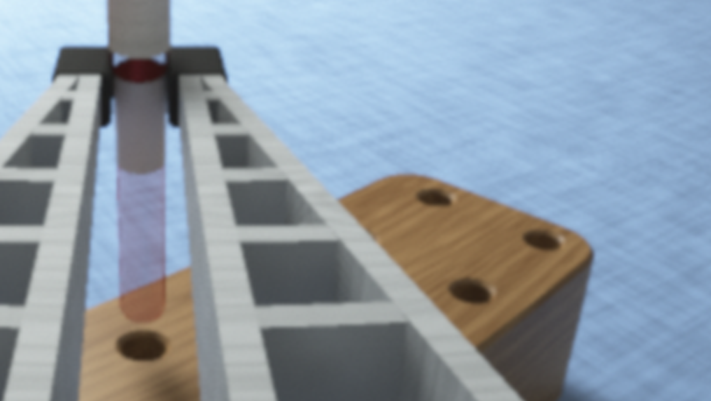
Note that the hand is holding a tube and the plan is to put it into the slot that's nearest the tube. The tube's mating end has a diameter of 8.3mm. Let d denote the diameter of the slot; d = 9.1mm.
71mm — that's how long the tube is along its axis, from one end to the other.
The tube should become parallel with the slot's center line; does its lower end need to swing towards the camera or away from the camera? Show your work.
If it were straight, the tube would be seen about 57° from end-on
It's seen about 46° from end-on
Its top leans 57 - 46 = 11° towards the camera, so its lower end points away from the camera
Answer: towards
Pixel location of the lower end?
(142, 309)
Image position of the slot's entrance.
(143, 345)
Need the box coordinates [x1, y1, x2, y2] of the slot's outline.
[119, 332, 166, 359]
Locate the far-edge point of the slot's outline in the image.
(143, 332)
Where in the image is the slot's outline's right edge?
(166, 345)
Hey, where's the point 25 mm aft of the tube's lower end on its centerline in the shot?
(141, 205)
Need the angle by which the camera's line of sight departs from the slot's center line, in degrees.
55
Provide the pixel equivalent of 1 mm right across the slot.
5.2
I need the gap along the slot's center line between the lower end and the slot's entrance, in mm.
8.4
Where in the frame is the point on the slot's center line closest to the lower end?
(143, 309)
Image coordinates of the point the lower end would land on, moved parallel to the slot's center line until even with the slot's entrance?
(142, 345)
